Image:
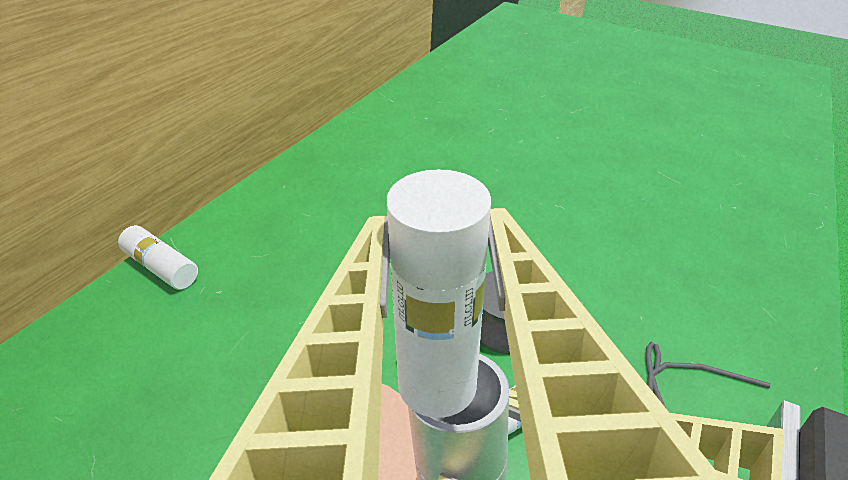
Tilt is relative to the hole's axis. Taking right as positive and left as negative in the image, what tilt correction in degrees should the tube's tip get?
3°
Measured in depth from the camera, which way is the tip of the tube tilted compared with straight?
Away from the camera
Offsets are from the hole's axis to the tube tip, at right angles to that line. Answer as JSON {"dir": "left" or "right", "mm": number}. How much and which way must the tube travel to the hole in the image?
{"dir": "right", "mm": 6}
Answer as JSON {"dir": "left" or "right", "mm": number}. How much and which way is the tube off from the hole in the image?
{"dir": "left", "mm": 6}
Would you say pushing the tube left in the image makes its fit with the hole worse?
Yes
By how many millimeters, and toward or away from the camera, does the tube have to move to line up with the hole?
1 mm away from the camera.
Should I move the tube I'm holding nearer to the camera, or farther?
I should move it farther.
